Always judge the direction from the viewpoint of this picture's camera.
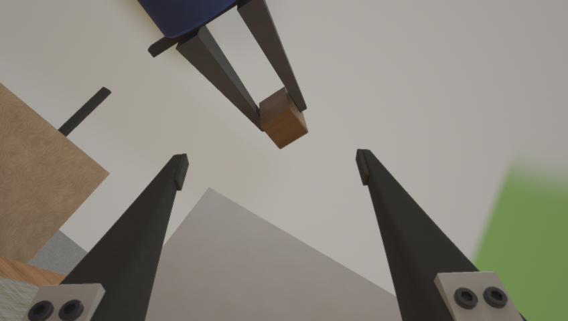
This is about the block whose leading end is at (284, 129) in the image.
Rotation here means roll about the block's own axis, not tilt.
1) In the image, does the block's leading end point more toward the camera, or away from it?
toward
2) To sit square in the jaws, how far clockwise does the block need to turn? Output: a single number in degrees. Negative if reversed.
4.6
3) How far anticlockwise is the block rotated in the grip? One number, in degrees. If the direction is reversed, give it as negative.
4.6
